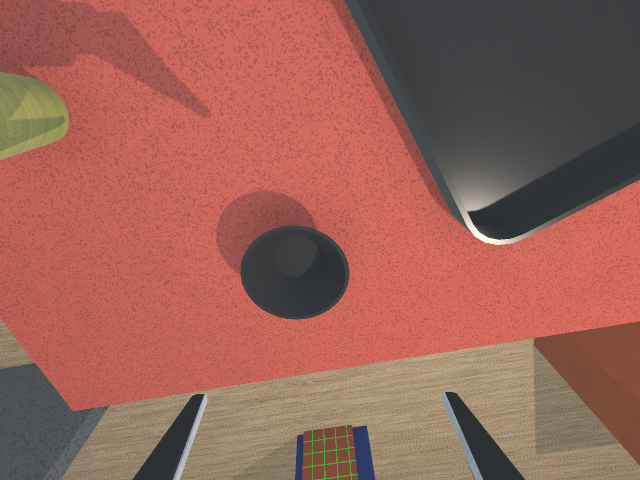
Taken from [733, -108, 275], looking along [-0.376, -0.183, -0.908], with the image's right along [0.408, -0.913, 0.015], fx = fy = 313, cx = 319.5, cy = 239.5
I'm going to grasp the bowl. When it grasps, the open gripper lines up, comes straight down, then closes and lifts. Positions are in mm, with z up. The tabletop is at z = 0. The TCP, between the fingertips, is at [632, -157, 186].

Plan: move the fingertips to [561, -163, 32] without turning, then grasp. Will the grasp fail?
Yes
